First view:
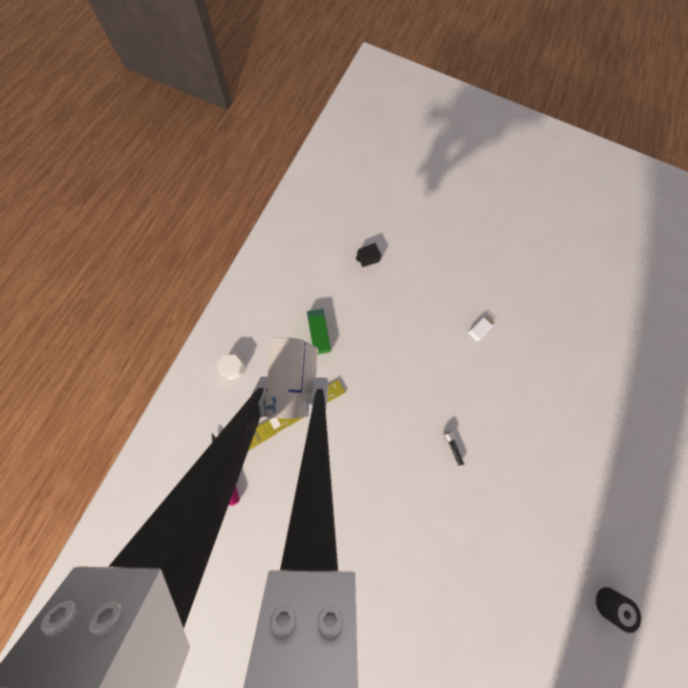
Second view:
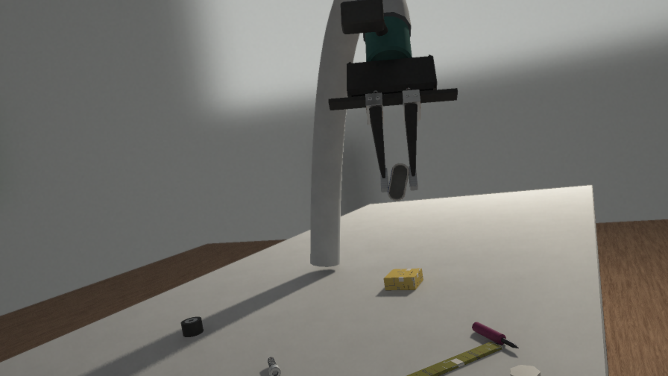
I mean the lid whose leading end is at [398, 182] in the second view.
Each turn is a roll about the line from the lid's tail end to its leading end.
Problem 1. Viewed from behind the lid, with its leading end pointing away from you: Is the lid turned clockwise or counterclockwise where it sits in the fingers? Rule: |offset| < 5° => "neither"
Counterclockwise
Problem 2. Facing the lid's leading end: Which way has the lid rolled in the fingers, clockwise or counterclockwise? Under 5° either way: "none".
Clockwise
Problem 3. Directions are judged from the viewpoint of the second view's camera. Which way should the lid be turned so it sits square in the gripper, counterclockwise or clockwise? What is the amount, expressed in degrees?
Counterclockwise, 14°
